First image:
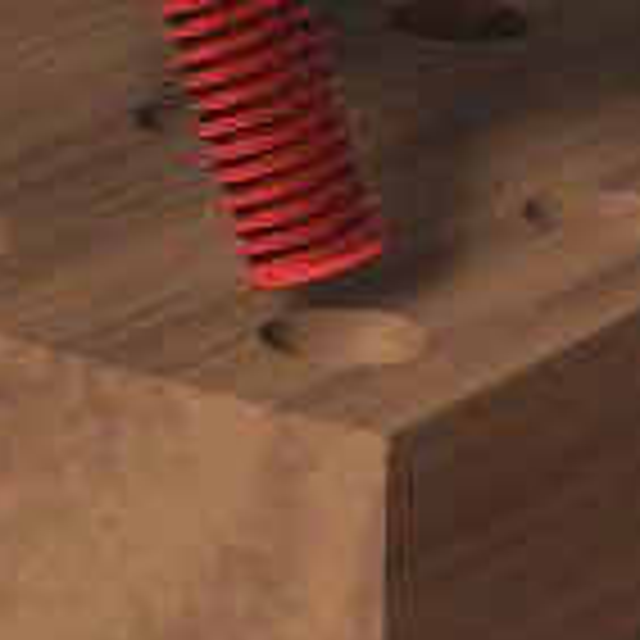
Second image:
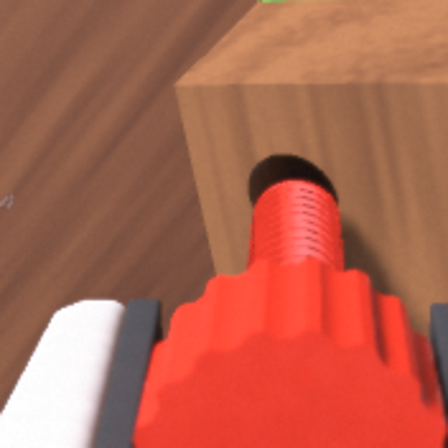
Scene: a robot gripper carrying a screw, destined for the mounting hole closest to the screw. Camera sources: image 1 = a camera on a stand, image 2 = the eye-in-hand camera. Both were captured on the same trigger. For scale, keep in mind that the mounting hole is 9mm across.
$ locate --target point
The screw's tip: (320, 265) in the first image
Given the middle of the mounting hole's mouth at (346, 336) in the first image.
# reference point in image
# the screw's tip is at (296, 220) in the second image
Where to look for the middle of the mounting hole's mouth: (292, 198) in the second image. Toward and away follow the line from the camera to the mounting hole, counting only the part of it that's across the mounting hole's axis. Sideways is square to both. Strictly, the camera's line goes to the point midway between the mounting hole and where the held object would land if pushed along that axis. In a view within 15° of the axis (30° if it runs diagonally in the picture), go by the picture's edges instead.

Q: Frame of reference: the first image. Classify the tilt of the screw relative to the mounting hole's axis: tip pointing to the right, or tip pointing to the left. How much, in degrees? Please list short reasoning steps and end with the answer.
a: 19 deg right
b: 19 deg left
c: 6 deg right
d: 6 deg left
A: Tip at (320, 265)
10 mm back along its center line: (259, 79)
If it were straight, that would be at (323, 78)
The difference has a component of 64.2 px to the left
At about 19.65 px/mm, that's 64.2 / 19.65 = 3.3 mm
Its back end leans asin(3.3 / 10) = 19° that way, so its tip points to the right
So: a
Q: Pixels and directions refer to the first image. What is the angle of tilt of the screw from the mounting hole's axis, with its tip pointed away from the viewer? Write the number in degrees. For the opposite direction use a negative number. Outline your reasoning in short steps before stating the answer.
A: If it were straight, the screw would be seen about 71° from end-on
It's seen about 81° from end-on
Its back end leans 81 - 71 = 10° away from the viewer, so its tip points toward the viewer
So: -10
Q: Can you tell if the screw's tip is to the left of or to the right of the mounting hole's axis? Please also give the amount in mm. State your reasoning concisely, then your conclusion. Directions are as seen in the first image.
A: Tip at (320, 265), mounting hole at (346, 336)
Gap along the axis ≈ 3.5 mm
Pushed straight in, it lands at (319, 330)
Its miss has a component of 27.1 px to the left
Scale that way ≈ 19.29 px/mm
Offset = 27.1 / 19.29 = 1.4 mm
So: 1.4 mm left
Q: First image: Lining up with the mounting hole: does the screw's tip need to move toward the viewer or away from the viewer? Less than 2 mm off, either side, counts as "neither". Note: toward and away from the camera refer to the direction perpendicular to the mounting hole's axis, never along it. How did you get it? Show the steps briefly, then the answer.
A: The first image: tip at (320, 265), mounting hole at (346, 336)
The second image: tip at (296, 220), mounting hole at (292, 198)
Let g be the gap along the axis, d the offset away from the first image's camera, and s the offset to the right in the first image
s ≈ -1.4 mm
In the first image it looks 3.6 mm out along the axis: 0.94 g + 0.33 d = 3.6
In the second image it looks 1.3 mm across the axis (right is positive): 0.95 d - 0.32 s = 1.3
Solving: g = 3.5 mm, d = 0.9 mm
So: neither
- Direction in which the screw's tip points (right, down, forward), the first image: [0.27, 0.90, 0.35]
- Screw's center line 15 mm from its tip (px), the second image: (294, 325)
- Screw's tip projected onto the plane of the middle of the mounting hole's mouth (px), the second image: (309, 198)
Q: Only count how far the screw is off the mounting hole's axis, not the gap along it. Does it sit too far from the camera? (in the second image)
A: No.
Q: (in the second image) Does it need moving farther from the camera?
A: Yes.
